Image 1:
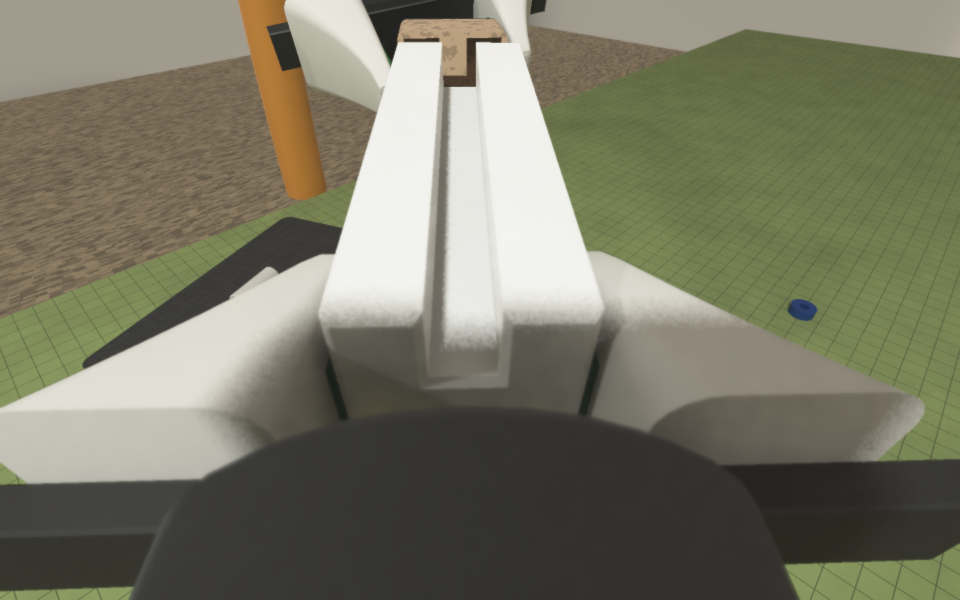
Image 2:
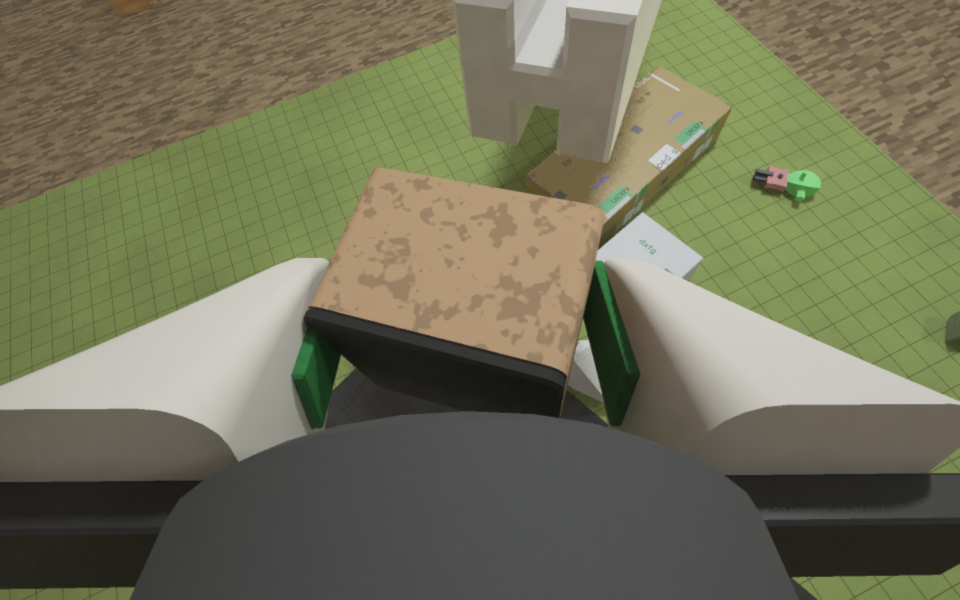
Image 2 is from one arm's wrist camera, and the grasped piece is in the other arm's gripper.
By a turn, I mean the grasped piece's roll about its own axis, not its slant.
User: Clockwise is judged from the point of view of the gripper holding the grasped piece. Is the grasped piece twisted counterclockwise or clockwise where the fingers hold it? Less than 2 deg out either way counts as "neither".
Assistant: neither
